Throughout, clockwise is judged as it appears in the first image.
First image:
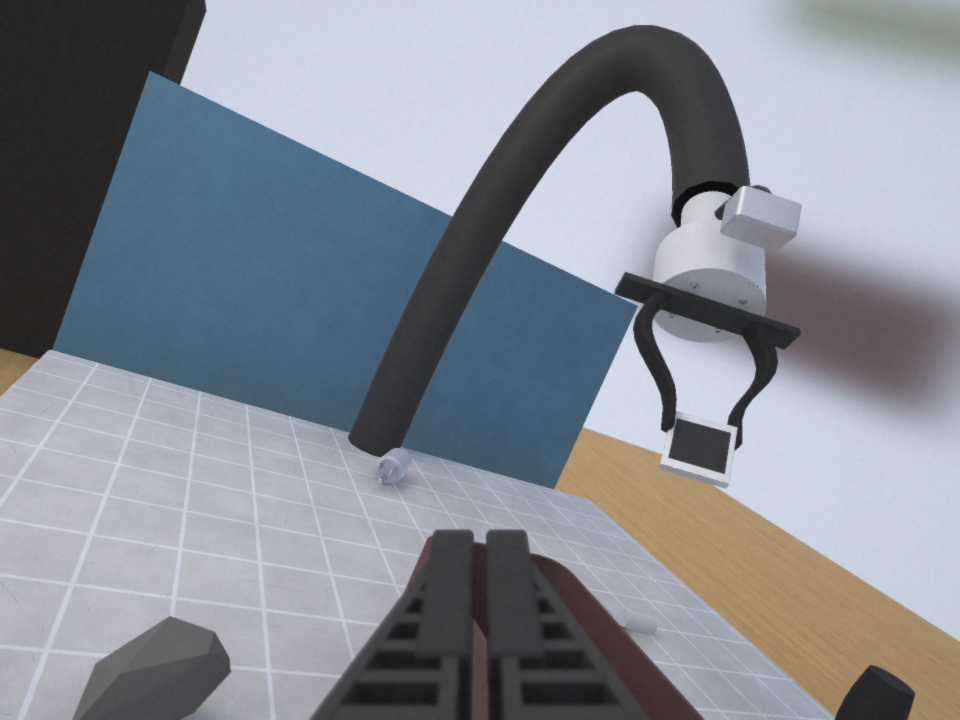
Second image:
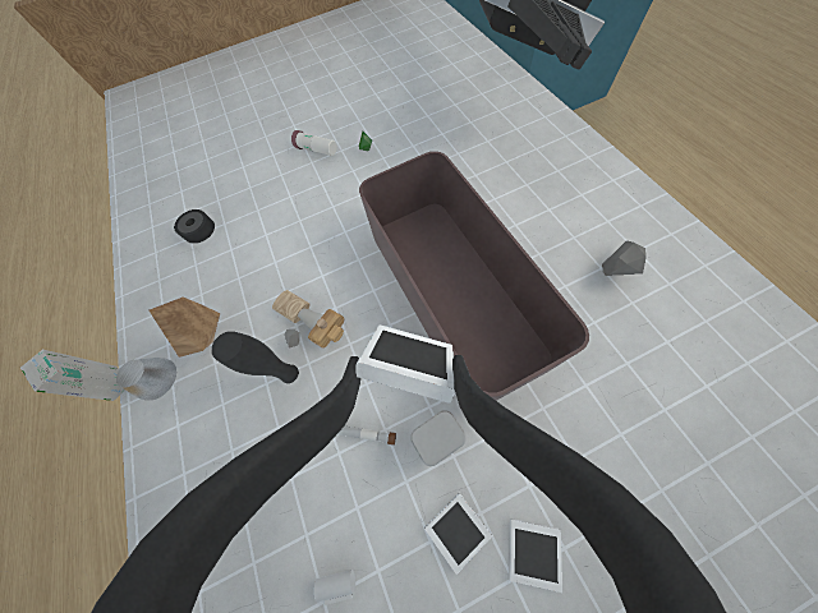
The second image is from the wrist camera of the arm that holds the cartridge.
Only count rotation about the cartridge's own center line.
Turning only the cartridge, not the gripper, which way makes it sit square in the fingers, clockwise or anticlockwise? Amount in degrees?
clockwise, 15 deg
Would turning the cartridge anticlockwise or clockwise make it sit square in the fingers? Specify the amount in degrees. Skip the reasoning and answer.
clockwise, 15 deg
